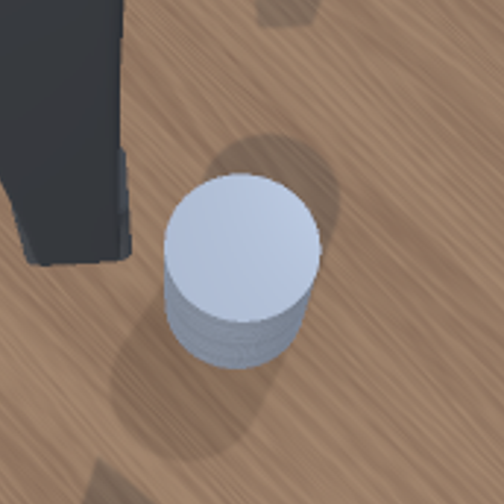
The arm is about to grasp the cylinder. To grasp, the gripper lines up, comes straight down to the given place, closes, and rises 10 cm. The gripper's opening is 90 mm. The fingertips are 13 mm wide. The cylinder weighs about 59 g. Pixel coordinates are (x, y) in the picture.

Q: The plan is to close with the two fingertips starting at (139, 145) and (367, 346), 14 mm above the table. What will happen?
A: It's held firmly, and lifts cleanly.
